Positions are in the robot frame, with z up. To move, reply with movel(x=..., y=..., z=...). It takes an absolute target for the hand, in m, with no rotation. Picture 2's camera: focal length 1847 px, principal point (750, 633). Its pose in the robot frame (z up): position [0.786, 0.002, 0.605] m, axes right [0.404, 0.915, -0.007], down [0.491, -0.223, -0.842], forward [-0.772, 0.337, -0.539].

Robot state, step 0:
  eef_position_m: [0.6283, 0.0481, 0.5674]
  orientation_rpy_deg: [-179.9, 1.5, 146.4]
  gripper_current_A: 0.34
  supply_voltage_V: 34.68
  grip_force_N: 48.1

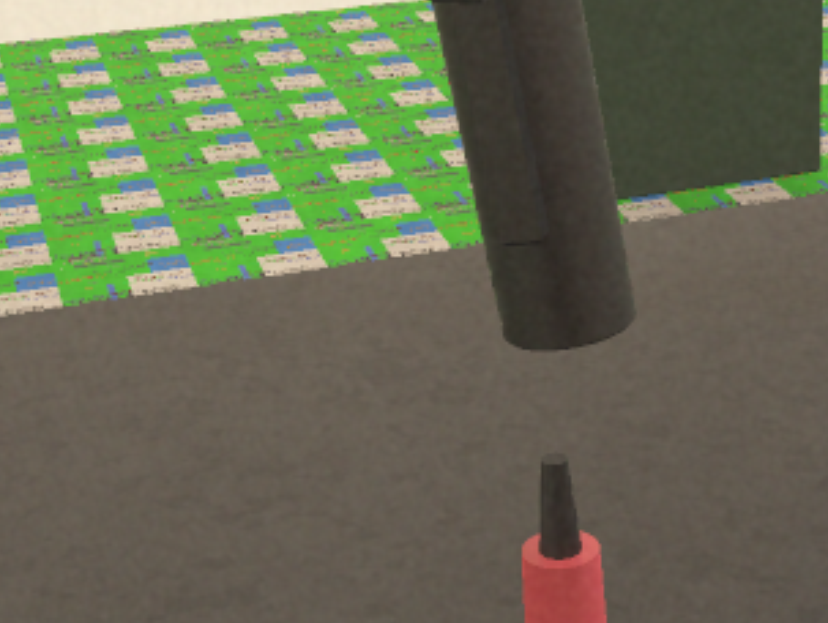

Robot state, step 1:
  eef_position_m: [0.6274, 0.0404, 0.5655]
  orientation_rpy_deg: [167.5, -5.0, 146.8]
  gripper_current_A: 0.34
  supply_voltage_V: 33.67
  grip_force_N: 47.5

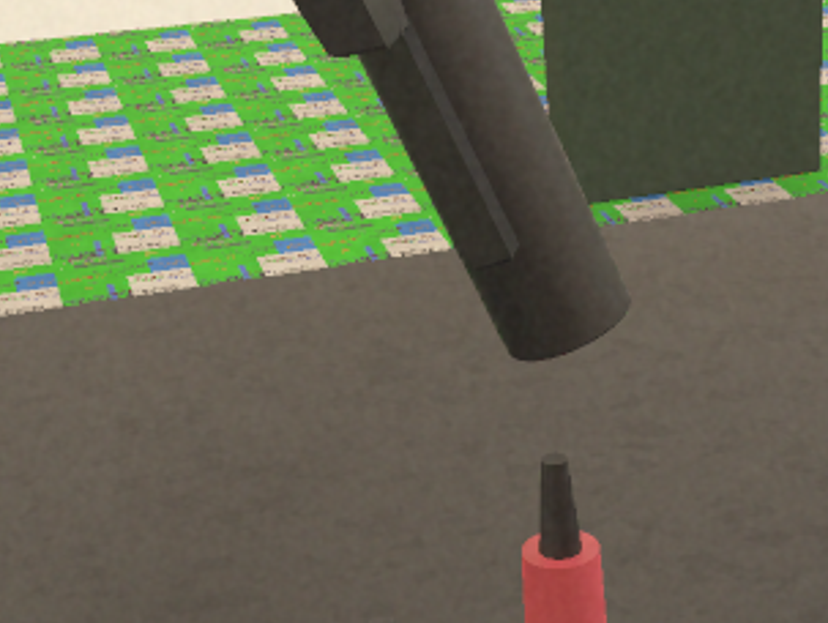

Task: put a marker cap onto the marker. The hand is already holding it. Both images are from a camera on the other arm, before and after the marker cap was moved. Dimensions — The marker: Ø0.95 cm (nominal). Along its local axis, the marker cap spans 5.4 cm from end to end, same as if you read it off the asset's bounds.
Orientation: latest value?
[167.5, -5.0, 146.8]
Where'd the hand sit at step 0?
[0.6283, 0.0481, 0.5674]
